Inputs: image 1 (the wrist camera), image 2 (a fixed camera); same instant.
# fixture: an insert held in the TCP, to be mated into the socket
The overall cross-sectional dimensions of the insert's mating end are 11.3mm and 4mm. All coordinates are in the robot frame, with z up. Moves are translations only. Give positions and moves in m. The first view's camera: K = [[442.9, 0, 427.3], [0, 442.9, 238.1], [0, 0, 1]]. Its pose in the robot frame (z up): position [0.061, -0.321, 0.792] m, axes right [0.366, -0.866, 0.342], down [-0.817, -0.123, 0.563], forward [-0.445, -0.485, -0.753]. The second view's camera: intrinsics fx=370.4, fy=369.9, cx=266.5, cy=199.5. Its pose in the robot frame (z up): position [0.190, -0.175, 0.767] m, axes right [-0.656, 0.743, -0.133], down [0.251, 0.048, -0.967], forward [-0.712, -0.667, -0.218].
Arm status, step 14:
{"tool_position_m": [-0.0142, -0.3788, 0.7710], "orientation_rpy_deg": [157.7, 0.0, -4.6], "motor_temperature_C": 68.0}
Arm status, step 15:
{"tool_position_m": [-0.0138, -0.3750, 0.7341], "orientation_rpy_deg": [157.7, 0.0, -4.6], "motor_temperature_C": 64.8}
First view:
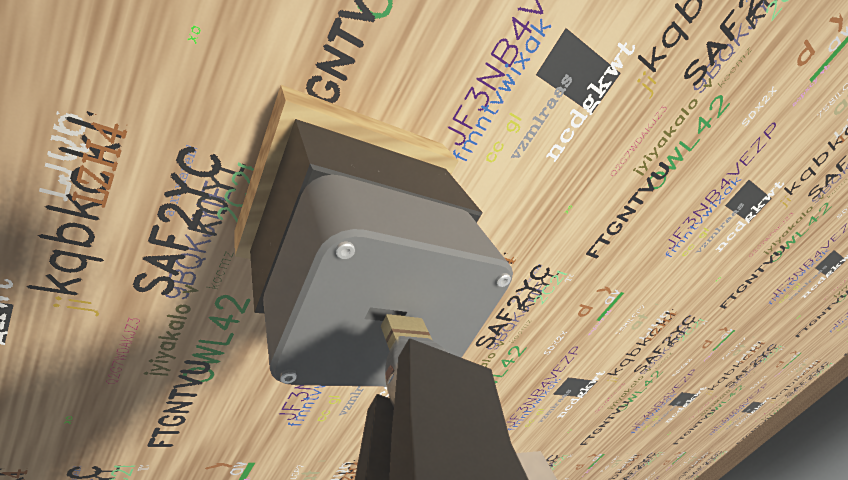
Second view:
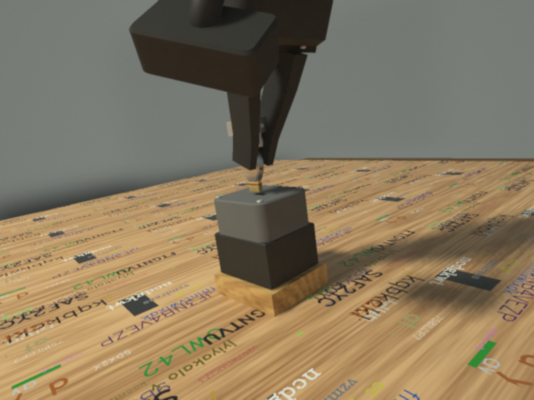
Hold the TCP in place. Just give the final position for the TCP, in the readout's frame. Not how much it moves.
[-0.0138, -0.3750, 0.7341]
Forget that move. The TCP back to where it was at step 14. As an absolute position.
[-0.0142, -0.3788, 0.7710]
